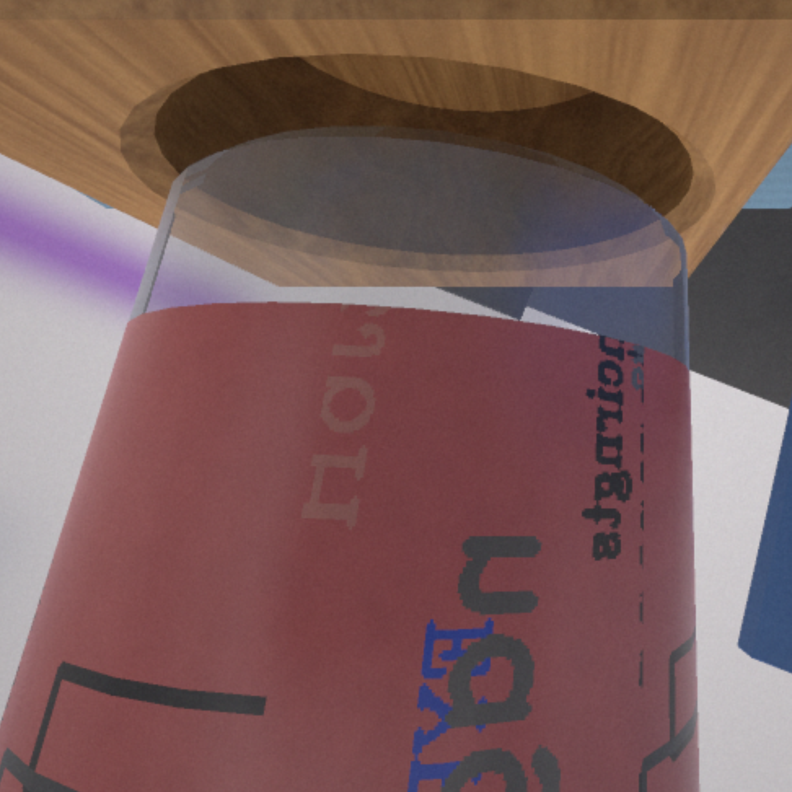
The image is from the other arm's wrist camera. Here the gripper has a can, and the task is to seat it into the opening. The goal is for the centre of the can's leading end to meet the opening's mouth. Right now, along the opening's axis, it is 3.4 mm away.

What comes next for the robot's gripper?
Tilt the can's rear end 3 degrees to the right and 3 degrees further from the camera, pivoting on its leading end. Then push it straight in.
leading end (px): (447, 238)
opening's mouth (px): (443, 207)
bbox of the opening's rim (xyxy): [150, 74, 693, 268]
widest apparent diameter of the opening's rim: 546 px
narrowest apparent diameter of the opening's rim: 191 px
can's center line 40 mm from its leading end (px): (386, 712)
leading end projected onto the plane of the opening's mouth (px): (449, 207)
